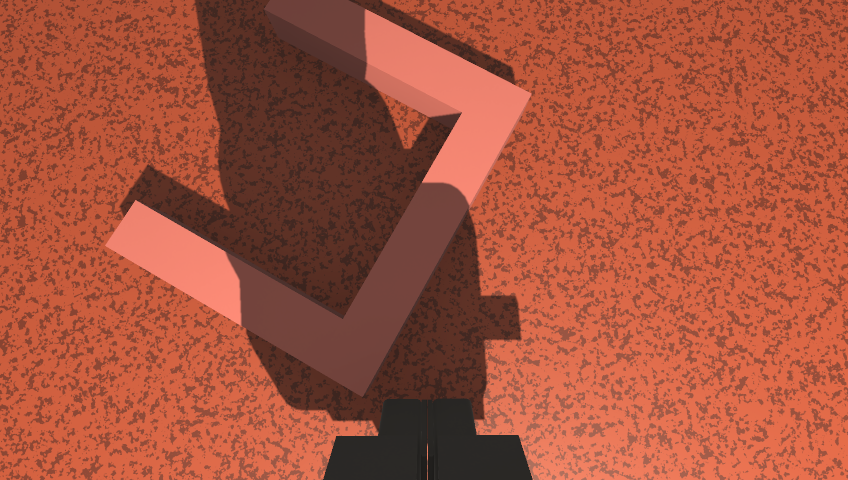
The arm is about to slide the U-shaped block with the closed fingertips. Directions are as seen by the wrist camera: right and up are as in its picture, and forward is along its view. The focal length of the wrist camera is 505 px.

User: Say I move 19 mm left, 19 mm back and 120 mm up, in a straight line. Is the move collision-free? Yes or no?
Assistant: No

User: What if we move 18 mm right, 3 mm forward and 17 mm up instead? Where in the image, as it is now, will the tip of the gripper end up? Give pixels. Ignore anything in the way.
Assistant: (480, 379)
